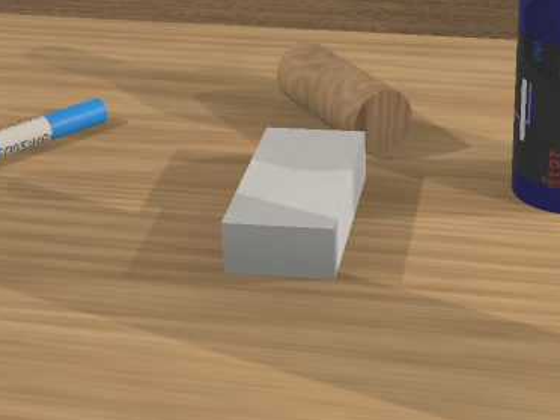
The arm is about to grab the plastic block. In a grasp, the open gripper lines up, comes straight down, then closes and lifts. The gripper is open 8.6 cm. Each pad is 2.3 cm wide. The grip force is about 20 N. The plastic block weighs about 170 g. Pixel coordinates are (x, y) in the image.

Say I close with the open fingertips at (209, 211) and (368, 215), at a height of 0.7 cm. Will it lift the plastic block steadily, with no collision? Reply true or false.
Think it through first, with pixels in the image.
Way in: clear.
The fingers overlap it by 2.1 cm from their tips.
Width at the pads: 5.6 cm
Once gripped, the pads press on it head-on.
Weight: about 170 g
Center of mass: (298, 198), 0.5 cm horizontally from the middle of where it's gripped
The pads can hold that.
Answer: true
